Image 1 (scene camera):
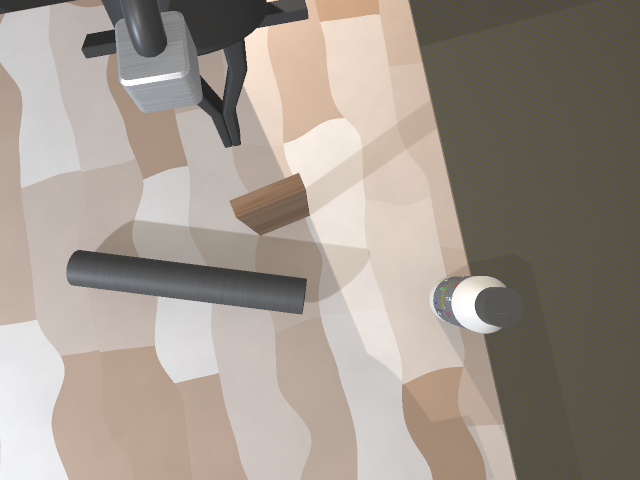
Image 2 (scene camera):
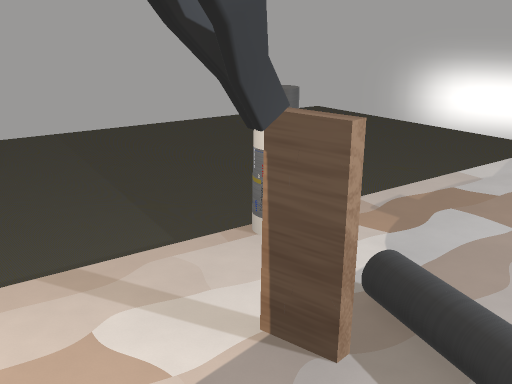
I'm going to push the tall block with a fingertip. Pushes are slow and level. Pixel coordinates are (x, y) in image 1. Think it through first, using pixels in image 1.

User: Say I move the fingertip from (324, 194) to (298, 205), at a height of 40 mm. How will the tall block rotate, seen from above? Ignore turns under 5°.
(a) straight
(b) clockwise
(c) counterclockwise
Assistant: Center of mass: (276, 209)
The line of the push goes through the center of mass.
That leaves almost no lever to turn it.
Answer: a
